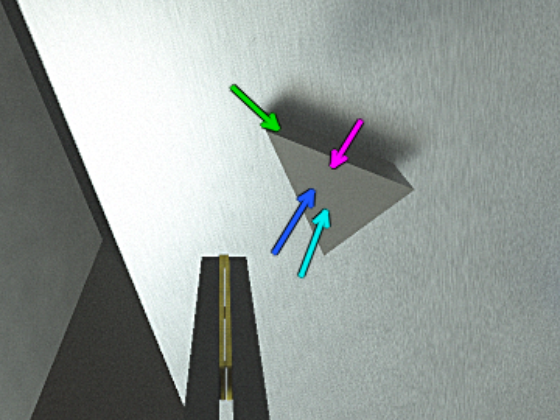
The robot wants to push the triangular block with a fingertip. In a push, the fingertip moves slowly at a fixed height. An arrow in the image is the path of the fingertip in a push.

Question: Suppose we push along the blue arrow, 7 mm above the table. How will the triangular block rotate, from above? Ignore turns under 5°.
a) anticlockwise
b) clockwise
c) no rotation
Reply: a
